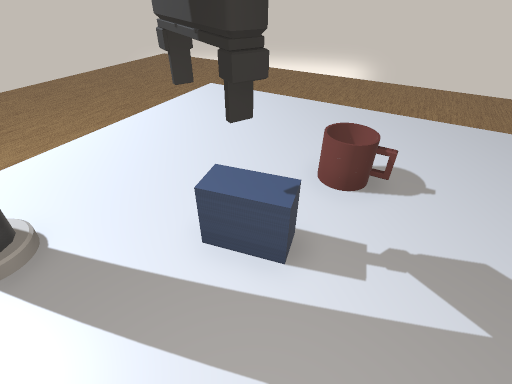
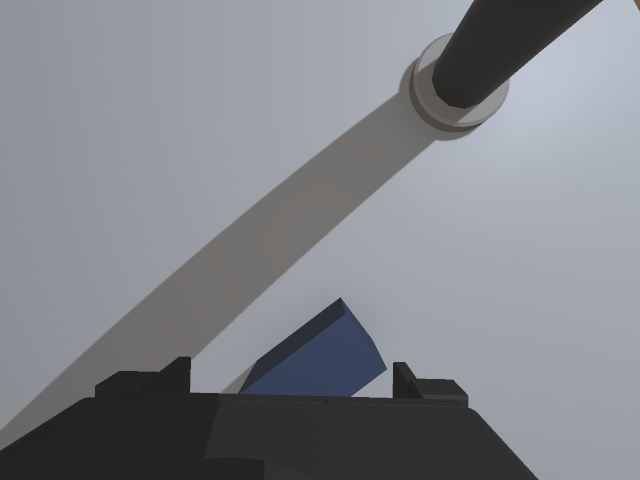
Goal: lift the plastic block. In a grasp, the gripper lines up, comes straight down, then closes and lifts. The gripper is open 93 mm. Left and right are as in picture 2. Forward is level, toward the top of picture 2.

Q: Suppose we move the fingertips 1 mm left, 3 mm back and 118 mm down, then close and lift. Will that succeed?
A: No

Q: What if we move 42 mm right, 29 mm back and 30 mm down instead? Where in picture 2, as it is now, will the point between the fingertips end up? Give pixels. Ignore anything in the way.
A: [373, 411]

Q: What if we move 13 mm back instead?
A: [291, 406]

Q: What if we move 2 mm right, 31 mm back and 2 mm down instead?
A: [295, 444]

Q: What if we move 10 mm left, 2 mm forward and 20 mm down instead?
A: [276, 359]
